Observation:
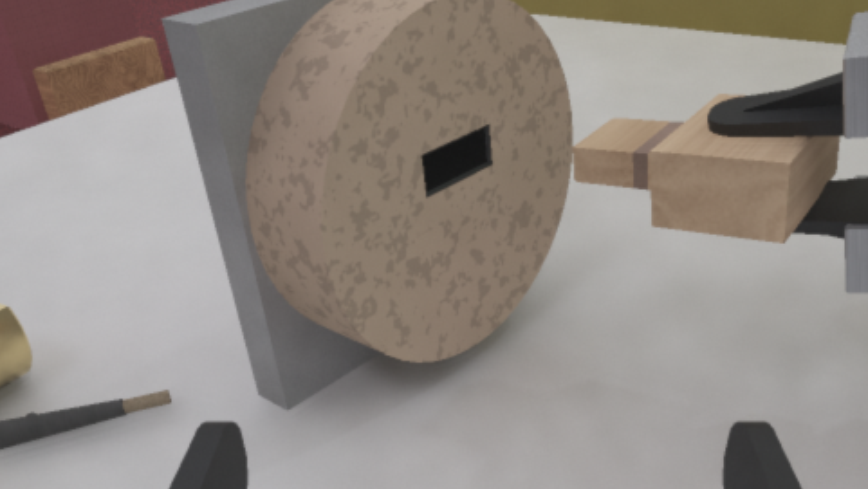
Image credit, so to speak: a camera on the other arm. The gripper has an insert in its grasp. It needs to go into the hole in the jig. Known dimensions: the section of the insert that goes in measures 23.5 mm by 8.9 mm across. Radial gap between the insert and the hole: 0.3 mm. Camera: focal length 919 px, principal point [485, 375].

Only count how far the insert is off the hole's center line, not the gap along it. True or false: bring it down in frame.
True
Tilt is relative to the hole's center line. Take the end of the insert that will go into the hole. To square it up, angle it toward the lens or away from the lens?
Away from the lens
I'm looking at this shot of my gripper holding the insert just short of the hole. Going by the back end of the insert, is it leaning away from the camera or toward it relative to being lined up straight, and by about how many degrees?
Away from the camera, 7.2°
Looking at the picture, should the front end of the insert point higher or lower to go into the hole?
higher
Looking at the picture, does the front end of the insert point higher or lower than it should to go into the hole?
lower
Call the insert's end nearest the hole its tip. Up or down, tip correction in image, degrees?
Up 6.7°
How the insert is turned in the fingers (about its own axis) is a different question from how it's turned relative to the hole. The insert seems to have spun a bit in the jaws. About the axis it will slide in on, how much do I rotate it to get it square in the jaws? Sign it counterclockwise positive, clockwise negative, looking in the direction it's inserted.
7.8°
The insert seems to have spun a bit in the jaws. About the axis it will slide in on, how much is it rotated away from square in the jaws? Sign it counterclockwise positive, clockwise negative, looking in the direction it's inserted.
-7.8°
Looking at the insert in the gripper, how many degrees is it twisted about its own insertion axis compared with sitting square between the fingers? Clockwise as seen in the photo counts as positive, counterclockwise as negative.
7.8°
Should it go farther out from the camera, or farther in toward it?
Farther in toward the camera, 17 mm.
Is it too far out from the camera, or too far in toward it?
Too far out from the camera, 17 mm.
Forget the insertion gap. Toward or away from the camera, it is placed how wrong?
Too far away from the camera
